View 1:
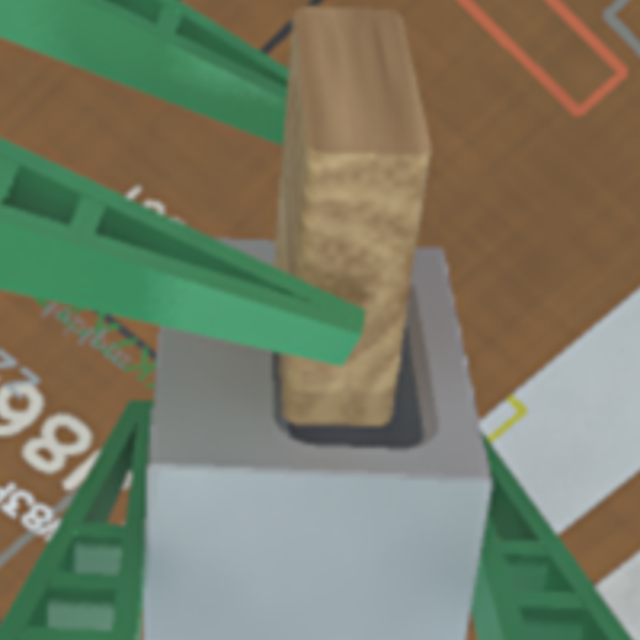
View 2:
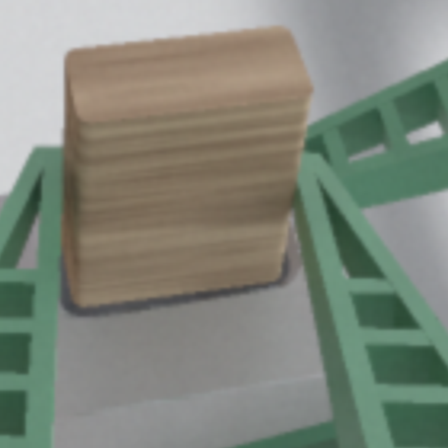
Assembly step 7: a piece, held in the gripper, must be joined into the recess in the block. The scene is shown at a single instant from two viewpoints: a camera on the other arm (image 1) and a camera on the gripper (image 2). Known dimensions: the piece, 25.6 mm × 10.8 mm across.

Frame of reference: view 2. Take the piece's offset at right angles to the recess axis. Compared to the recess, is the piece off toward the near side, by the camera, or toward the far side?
Toward the near side, 2 mm.

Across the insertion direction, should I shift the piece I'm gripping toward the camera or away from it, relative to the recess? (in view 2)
I should shift it away from the camera.

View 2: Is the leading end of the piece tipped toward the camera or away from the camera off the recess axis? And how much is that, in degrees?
1° toward

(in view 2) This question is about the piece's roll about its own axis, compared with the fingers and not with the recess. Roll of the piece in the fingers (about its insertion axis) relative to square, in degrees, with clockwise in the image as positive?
-11°

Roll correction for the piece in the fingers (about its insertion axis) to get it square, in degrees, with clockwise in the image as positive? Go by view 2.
11°

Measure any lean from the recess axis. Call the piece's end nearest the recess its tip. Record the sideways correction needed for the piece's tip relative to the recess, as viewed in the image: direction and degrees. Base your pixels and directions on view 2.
Right, 5°

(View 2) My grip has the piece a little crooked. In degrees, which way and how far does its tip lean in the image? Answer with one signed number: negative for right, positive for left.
5°

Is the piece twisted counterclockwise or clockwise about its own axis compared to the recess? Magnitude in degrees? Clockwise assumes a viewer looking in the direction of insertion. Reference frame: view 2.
2° counterclockwise

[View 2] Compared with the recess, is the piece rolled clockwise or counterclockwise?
counterclockwise

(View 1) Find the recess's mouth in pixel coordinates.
[349, 349]

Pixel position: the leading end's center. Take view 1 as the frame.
[328, 336]

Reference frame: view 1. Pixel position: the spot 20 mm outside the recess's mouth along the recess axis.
[365, 188]

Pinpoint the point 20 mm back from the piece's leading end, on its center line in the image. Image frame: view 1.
[345, 185]

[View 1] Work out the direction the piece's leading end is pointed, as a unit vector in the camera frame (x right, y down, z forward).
[-0.04, 0.83, 0.56]

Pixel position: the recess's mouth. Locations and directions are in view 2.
[168, 247]

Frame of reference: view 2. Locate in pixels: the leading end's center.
[169, 256]

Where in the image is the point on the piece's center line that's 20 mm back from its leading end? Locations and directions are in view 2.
[180, 150]

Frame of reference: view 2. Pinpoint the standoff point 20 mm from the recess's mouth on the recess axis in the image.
[162, 144]

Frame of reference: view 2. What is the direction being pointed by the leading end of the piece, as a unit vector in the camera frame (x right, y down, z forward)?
[-0.01, 0.76, 0.65]

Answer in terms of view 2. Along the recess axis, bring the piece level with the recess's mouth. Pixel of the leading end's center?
[170, 263]

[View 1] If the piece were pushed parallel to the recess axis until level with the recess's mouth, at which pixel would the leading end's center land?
[327, 347]
